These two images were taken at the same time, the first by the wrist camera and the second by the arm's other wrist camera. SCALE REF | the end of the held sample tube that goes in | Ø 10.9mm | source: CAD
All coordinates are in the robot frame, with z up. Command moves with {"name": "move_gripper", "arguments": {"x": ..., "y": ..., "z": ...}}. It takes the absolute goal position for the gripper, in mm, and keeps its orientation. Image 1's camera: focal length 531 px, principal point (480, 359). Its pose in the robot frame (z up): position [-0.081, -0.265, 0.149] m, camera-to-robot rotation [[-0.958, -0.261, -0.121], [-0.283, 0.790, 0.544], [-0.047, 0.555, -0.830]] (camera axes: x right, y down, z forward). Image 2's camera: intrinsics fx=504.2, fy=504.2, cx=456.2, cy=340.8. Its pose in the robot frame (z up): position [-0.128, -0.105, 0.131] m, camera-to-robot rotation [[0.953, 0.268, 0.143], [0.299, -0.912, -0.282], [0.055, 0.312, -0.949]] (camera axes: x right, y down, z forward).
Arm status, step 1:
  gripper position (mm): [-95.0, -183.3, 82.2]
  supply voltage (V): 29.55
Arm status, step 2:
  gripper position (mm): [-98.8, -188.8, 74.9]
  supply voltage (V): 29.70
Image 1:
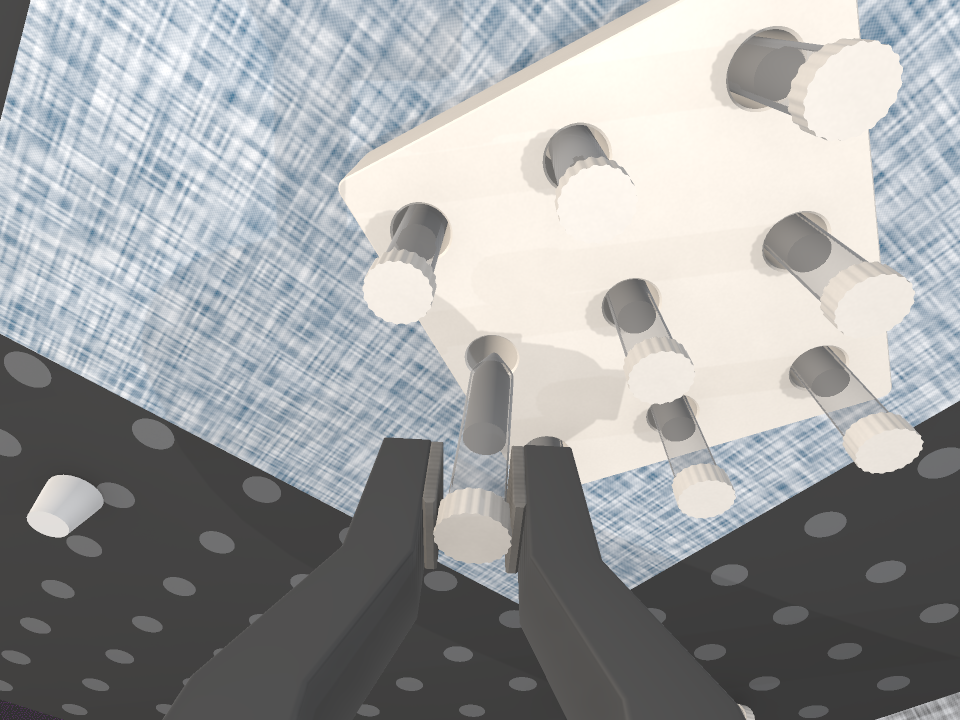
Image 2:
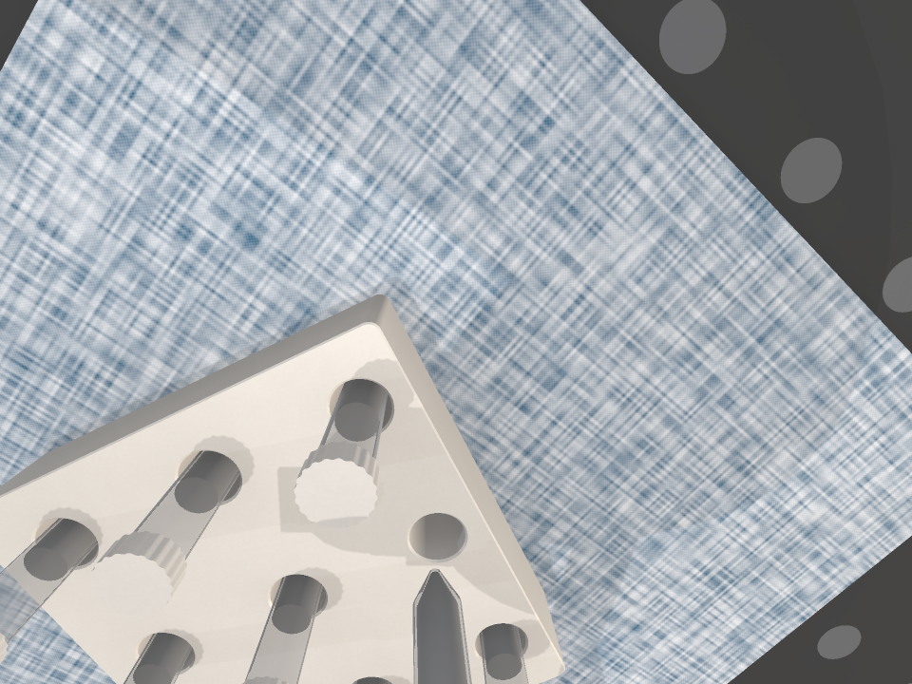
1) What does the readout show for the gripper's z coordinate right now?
74.9 mm
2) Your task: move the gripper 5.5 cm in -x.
{"name": "move_gripper", "arguments": {"x": -153.8, "y": -188.8, "z": 74.9}}
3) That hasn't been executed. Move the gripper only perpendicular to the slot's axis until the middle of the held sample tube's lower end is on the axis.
{"name": "move_gripper", "arguments": {"x": -99.4, "y": -184.1, "z": 74.9}}
